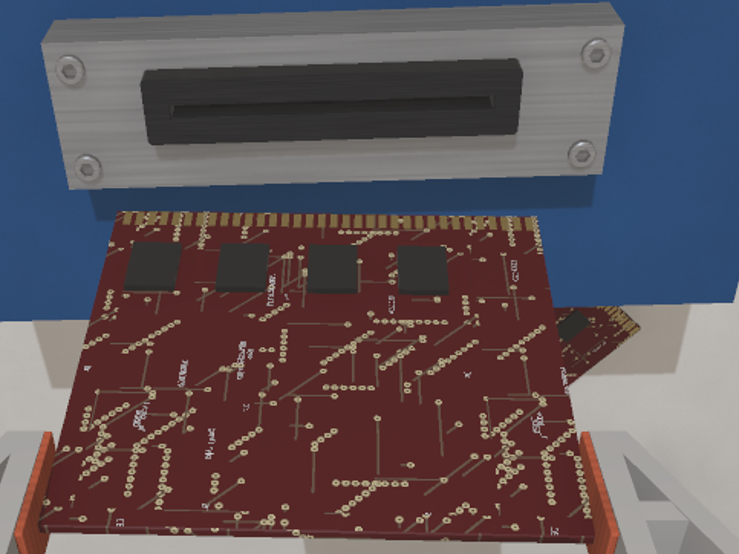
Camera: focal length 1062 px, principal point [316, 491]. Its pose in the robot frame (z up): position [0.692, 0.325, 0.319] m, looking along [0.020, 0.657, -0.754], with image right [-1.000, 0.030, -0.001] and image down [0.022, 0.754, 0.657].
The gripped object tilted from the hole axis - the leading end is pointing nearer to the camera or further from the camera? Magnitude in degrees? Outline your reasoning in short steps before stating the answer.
If it were straight, the gripped object would be seen about 27° from end-on
It's seen about 35° from end-on
Its rear end leans 35 - 27 = 8° further from the camera, so its leading end points nearer to the camera
=> nearer, 8°
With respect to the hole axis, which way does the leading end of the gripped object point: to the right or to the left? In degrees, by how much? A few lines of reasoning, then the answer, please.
Leading end at [326, 217]
50 mm back along its center line: [318, 434]
If it were straight, that would be at [328, 393]
The difference has a component of 11.4 px to the left
At about 7.51 px/mm, that's 11.4 / 7.51 = 1.5 mm
Its rear end leans asin(1.5 / 50) = 2° that way, so its leading end points to the right
=> right, 2°
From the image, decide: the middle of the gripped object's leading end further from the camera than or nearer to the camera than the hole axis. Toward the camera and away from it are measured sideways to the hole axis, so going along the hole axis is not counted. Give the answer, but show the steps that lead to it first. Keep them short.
Leading end at [326, 217], hole at [331, 107]
Gap along the axis ≈ 67.2 mm
Pushed straight in, it lands at [324, 72]
Its miss has a component of 35.9 px nearer to the camera
Scale that way ≈ 4.63 px/mm
Offset = 35.9 / 4.63 = 7.8 mm
=> nearer
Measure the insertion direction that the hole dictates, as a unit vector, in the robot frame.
[0.00, 0.00, -1.00]
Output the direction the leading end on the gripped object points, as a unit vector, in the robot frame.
[-0.03, -0.14, -0.99]
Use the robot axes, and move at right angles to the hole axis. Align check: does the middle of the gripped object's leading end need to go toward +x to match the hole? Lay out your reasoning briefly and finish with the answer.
Move to the right ≈ 1.4 mm, along [-1.00, 0.00, 0.00]
Move further from the camera ≈ 7.8 mm, along [0.00, 1.00, 0.00]
x: 1.4 × -1.0 + 7.8 × 0.0 = -1.4 mm
=> no
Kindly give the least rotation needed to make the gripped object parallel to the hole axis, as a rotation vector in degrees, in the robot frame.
[8, -2, 0]
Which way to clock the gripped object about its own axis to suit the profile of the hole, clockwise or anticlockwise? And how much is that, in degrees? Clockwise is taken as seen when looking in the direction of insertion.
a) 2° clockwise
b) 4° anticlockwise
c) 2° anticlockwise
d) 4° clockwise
c
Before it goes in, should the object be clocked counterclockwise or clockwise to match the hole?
counterclockwise
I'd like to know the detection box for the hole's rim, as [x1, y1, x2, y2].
[171, 96, 492, 118]
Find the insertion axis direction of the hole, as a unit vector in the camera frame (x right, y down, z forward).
[0.00, -0.66, 0.75]
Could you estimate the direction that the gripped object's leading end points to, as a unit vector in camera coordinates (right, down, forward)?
[0.03, -0.76, 0.65]
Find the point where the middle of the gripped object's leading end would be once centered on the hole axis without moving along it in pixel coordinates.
[335, 258]
